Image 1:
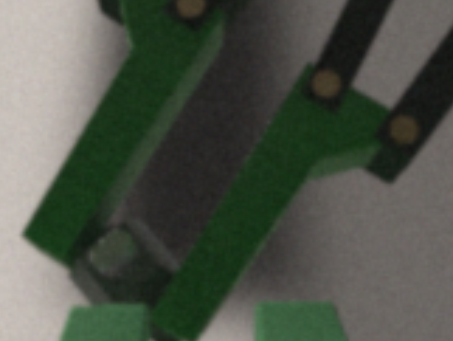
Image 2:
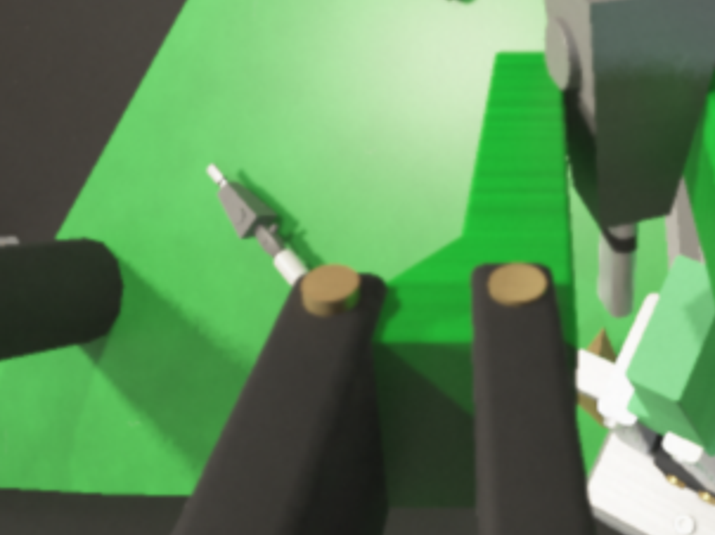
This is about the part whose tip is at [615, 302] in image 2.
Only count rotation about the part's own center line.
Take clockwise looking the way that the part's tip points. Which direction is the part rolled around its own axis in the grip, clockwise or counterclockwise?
Counterclockwise
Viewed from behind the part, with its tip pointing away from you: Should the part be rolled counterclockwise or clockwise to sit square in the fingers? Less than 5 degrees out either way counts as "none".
Clockwise
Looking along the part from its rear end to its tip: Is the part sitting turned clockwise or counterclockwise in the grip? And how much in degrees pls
18 degrees counterclockwise
